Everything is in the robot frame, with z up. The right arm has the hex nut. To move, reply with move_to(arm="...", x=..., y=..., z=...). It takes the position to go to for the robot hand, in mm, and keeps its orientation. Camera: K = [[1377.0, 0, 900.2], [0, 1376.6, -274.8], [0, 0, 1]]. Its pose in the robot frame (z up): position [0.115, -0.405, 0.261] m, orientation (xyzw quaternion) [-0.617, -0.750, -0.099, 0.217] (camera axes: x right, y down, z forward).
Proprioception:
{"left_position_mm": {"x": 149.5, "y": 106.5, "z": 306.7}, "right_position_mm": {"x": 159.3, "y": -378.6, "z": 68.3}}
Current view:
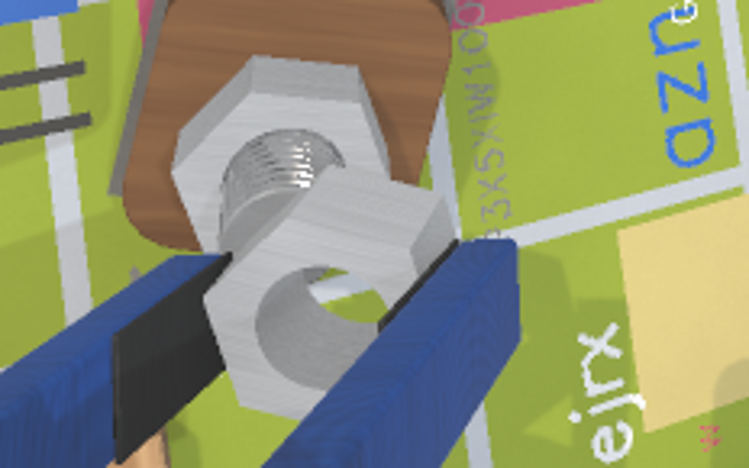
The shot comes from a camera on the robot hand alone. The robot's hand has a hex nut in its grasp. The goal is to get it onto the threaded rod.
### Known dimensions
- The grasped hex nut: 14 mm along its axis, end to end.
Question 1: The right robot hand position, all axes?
{"x": 159.3, "y": -378.6, "z": 68.3}

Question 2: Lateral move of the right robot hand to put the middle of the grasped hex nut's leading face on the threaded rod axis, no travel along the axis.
move_to(arm="right", x=161.1, y=-388.4, z=67.7)

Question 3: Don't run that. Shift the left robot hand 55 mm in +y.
move_to(arm="left", x=149.5, y=161.5, z=306.7)
